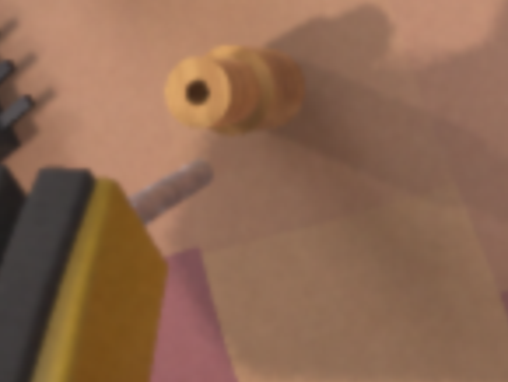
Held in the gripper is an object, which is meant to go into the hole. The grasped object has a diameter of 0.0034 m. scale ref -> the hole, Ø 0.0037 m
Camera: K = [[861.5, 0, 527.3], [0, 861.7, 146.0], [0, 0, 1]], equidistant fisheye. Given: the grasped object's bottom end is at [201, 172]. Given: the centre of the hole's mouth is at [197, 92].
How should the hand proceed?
Swing the object's rear end 5.1° up in the image, pivoting on its leading end. Shift the object 10.3 mm up in the image and 2.9 mm farther from the camera. Then guide it straight in.
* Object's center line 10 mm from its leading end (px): [172, 190]
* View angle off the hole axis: 21.9°
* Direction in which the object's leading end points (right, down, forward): [-0.02, -0.17, 0.99]
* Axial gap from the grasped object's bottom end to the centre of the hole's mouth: 10.5 mm
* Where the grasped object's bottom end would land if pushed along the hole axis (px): [229, 164]
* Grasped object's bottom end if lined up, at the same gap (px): [166, 94]
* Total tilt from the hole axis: 5.1°
